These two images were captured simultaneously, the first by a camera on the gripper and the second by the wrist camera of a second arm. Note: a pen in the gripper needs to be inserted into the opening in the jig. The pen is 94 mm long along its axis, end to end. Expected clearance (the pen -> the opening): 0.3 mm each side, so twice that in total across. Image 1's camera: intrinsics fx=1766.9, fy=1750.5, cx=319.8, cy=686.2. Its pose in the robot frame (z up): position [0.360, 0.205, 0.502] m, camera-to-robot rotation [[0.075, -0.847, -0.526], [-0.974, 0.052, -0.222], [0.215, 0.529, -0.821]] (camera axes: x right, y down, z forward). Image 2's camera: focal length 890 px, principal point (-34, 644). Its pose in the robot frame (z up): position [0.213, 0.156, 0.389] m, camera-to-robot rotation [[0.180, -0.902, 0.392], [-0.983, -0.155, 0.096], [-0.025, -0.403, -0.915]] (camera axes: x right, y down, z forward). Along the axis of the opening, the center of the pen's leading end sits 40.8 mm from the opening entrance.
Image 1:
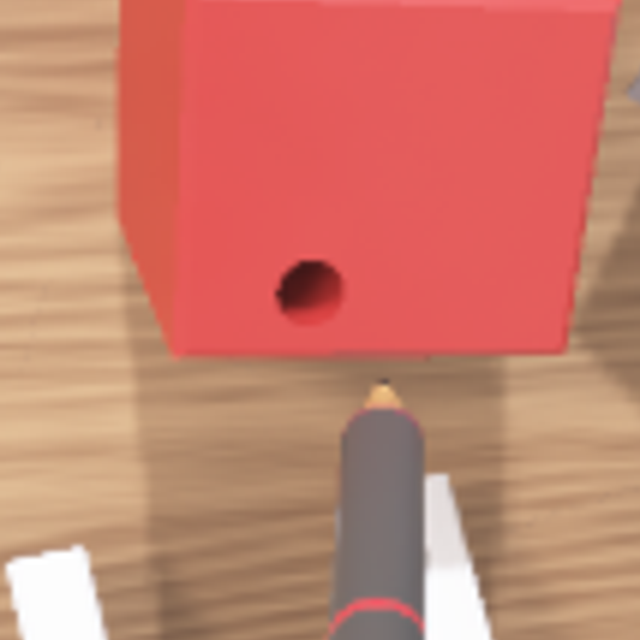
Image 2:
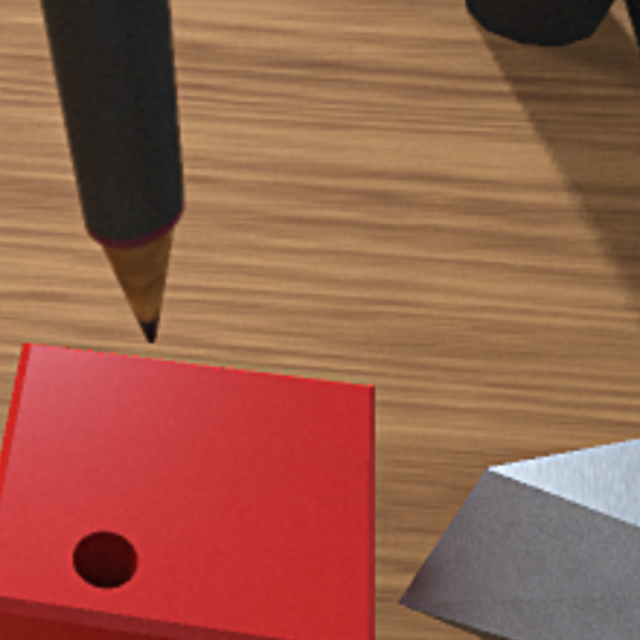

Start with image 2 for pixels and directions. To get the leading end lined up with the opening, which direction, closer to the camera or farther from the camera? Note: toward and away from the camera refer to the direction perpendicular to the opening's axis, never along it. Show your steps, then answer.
Image 2: leading end at (151, 340), opening at (105, 559)
Image 1: leading end at (383, 382), opening at (310, 293)
Let g be the gap along the axis, d the offset away from image 2's camera, and s the offset to the right in image 2
s ≈ -0.6 mm
In image 2 it looks 23.5 mm out along the axis: 0.5 g + 0.87 d = 23.5
In image 1 it looks 13.2 mm out along the axis: 0.4 g - 0.71 d + 0.58 s = 13.2
Solving: g = 40.5 mm, d = 3.7 mm
So: Closer
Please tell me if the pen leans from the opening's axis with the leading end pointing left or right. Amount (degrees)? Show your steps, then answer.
Leading end at (151, 340)
30 mm back along its center line: (113, 65)
If it were straight, that would be at (217, 54)
The difference has a component of 99.2 px left
At about 13.24 px/mm, that's 99.2 / 13.24 = 7.5 mm
Its rear end leans asin(7.5 / 30) = 14° that way, so its leading end points right
So: Right, 14°
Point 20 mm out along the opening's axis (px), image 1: (343, 346)
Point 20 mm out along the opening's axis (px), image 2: (124, 481)
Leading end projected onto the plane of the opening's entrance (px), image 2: (106, 537)
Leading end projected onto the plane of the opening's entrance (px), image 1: (310, 267)
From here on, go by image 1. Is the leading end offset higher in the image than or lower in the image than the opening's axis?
Higher
